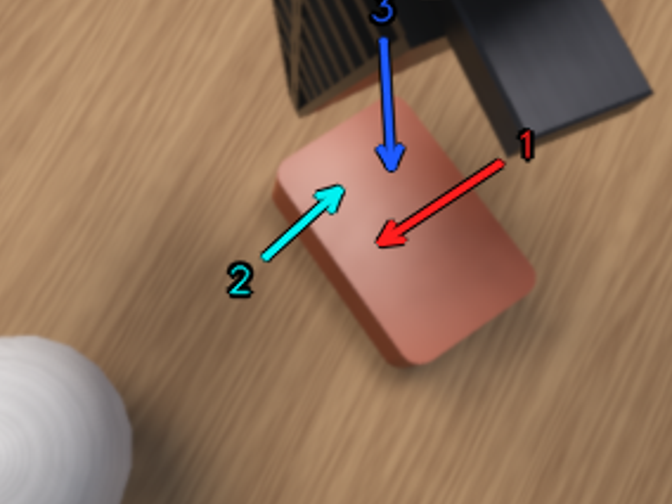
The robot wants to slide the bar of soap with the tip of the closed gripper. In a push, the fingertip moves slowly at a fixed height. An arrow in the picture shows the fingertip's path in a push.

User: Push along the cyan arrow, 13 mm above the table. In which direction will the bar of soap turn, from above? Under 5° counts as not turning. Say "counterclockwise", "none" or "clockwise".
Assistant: clockwise
